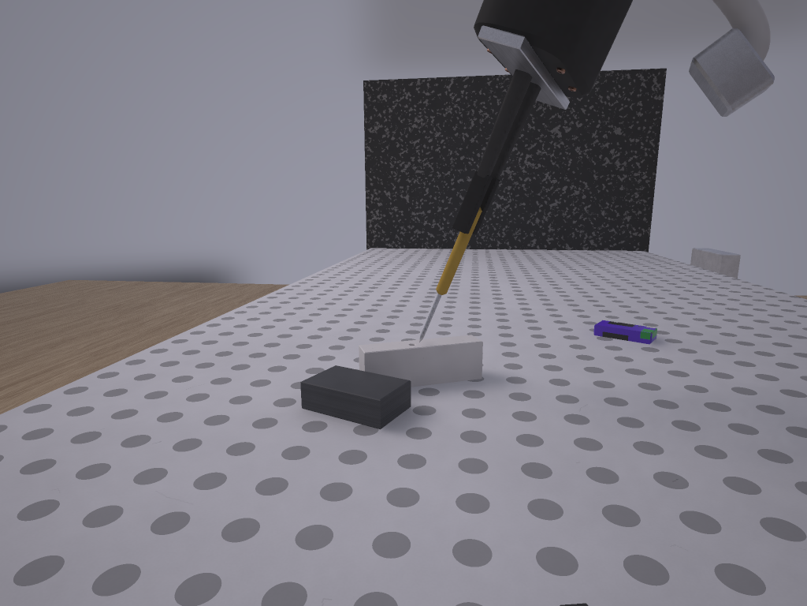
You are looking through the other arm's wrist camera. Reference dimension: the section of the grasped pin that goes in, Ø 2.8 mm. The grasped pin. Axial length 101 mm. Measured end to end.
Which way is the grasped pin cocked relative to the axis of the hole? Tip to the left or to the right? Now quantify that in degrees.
Left, 21°

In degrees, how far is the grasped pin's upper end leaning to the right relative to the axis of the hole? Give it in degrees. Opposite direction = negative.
+21

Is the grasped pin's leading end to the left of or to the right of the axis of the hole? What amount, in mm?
Right, 5 mm

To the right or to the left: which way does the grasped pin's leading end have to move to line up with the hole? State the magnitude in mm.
Left, 5 mm

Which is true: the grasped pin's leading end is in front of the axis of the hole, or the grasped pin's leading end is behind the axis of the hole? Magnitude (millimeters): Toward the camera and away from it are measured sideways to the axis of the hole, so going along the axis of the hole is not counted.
Hard to tell from this view: somewhere between 5 mm in front and 5 mm behind. A closer look or another angle would help.
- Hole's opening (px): (412, 344)
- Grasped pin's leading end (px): (419, 342)
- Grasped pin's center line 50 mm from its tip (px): (446, 278)
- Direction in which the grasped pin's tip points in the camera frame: [-0.36, 0.89, 0.29]
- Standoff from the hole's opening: 1 mm
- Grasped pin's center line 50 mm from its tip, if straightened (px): (419, 271)
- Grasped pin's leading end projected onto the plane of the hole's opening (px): (419, 344)
